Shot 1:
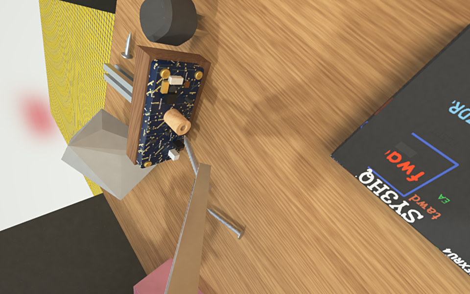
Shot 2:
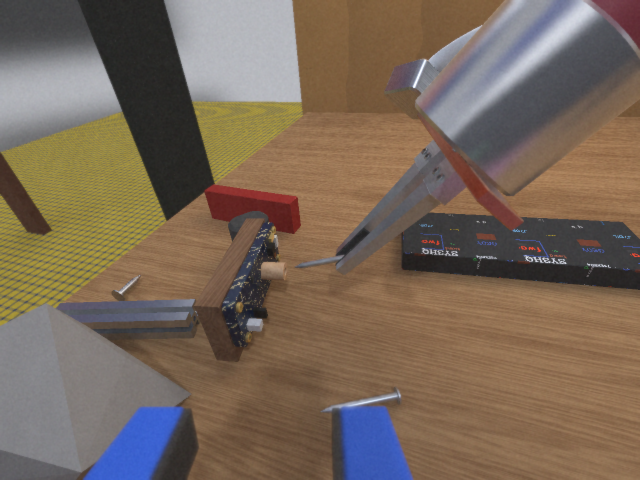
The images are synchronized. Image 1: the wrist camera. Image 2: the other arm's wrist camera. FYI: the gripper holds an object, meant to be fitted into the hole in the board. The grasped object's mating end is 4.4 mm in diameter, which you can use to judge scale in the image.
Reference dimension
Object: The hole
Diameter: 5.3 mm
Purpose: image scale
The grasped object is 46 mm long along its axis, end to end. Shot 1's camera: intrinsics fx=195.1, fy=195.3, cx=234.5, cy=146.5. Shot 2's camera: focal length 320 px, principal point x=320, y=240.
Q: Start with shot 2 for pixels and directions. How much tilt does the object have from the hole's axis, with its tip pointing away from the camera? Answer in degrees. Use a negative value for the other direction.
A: 17
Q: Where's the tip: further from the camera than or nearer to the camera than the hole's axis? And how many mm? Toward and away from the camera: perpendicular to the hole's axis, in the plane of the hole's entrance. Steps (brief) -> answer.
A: Shot 2: tip at x=294, y=267, hole at x=285, y=271
Shot 1: tip at x=184, y=135, hole at x=183, y=128
Let g be the gap along the axis, d the offset away from shot 2's camera, and s the offset downward in shot 2
s ≈ -3.4 mm
In shot 2 it looks 6.6 mm out along the axis: 0.97 g + 0.25 d = 6.6
In shot 1 it looks 3.3 mm across the axis (down is positive): -1.0 d - 0.04 s = 3.3
Solving: g = 7.6 mm, d = -3.2 mm
Answer: nearer, 3.2 mm
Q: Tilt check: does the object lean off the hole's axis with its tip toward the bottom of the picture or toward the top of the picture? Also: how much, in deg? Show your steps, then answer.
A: Tip at x=294, y=267
30 mm back along its center line: x=331, y=260
If it were straight, that would be at x=335, y=268
The difference has a component of 8.2 px toward the top of the picture
At about 1.42 px/mm, that's 8.2 / 1.42 = 5.8 mm
Its tail end leans asin(5.8 / 30) = 11° that way, so its tip points toward the bottom of the picture
Answer: down, 11°
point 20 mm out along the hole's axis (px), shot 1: x=200, y=144
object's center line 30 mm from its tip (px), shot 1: x=196, y=168
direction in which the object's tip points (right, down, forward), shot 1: [-0.40, -0.74, 0.54]
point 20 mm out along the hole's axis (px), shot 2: x=311, y=272
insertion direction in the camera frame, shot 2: [-0.99, -0.02, 0.14]
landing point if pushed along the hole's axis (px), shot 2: x=284, y=266
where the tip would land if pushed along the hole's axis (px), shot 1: x=178, y=129
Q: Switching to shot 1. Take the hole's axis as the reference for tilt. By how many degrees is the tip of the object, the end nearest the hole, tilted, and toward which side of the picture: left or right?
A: 18° to the right
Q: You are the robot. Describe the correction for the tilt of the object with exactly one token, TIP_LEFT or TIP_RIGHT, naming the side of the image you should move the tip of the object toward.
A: TIP_LEFT
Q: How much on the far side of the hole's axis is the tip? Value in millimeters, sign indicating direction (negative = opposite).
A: -3.2
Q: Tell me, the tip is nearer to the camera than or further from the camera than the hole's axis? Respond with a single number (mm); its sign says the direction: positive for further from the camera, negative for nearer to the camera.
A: -3.2
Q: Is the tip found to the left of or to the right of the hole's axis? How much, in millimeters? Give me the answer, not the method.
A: left, 3.3 mm
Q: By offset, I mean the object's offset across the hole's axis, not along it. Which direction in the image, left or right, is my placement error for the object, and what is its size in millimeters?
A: Left, 3.3 mm
